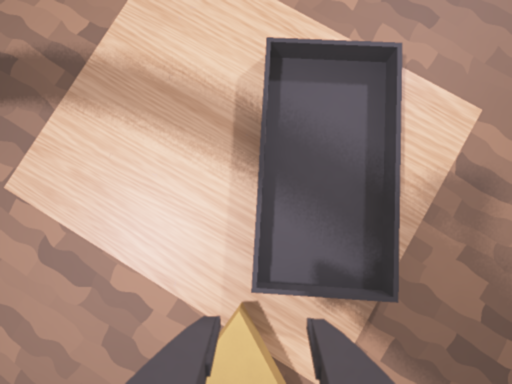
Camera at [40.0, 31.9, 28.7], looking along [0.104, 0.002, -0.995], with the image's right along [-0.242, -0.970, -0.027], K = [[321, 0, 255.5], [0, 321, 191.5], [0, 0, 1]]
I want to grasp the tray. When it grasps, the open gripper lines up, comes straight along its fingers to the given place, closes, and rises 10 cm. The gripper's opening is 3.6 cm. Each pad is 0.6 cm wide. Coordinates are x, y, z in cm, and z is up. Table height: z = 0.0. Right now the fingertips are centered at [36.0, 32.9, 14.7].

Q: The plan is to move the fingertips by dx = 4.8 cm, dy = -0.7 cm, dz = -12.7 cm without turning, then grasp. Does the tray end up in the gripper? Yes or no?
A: Yes

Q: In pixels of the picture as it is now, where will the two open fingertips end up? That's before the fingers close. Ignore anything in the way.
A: [236, 215] and [279, 216]
